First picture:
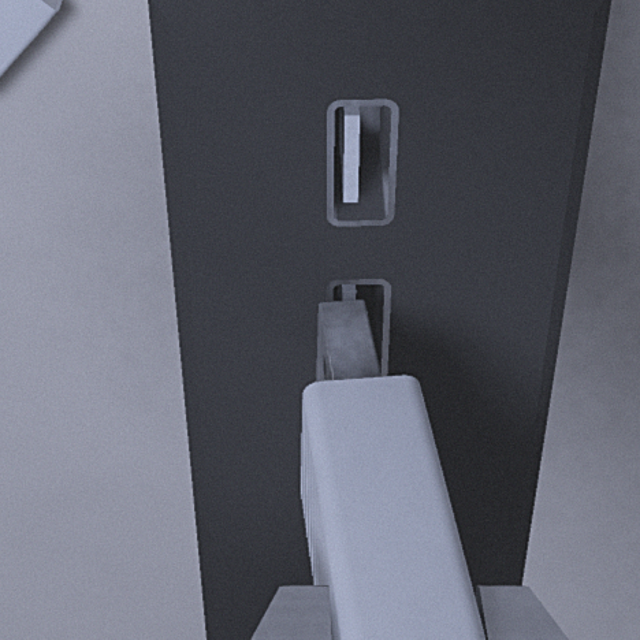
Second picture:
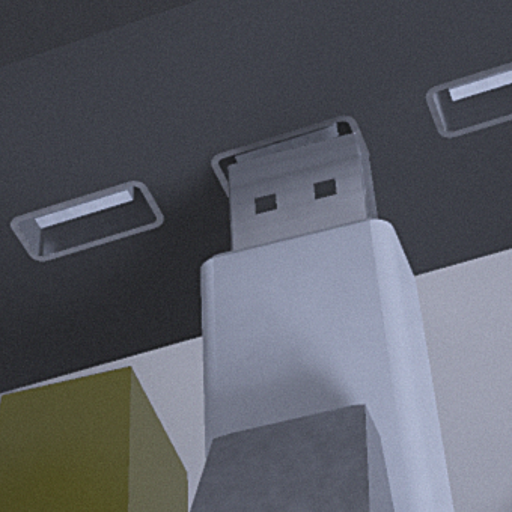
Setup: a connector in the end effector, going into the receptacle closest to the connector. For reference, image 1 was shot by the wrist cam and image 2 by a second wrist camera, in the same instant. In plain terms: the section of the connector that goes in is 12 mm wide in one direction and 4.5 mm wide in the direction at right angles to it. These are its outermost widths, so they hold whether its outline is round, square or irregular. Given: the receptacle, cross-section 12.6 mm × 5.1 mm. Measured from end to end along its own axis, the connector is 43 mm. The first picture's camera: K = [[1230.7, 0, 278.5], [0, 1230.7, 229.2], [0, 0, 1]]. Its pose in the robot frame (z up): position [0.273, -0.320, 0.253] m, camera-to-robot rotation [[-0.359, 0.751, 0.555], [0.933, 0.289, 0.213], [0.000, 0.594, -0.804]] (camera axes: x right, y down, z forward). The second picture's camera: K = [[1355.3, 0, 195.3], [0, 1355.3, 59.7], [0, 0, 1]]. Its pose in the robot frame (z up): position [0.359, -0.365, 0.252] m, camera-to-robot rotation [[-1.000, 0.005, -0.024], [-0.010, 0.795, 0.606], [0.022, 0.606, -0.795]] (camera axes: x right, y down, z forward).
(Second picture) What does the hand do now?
Tilt the connector's rear end 6.1° closer to the camera, pivoting on its tip. Shift the connector 1 mm left and 2 mm farther from the camera. Then guide it straight in.
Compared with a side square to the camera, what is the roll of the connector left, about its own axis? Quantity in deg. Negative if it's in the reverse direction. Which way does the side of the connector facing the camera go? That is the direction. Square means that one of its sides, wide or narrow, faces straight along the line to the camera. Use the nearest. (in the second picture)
13.7
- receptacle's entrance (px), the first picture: (357, 332)
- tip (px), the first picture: (339, 344)
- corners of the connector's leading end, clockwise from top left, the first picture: (318, 301), (364, 298), (359, 384), (315, 387)
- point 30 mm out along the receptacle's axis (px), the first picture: (376, 572)
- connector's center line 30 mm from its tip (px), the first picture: (390, 604)
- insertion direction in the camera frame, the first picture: [0.00, -0.59, 0.80]
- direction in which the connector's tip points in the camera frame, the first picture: [-0.10, -0.63, 0.77]
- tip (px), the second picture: (298, 163)
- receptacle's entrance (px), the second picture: (290, 159)
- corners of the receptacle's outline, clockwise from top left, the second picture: (216, 159), (347, 118), (364, 158), (235, 197)
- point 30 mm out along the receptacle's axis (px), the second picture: (321, 427)
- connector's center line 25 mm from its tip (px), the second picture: (321, 408)
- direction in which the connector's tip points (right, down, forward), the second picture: [-0.02, -0.69, 0.72]
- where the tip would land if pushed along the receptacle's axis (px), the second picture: (295, 139)
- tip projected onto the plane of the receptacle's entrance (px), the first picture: (338, 323)
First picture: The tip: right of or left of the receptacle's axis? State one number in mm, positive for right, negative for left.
-2
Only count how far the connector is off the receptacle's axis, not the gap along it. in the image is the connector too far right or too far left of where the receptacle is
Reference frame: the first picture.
too far left
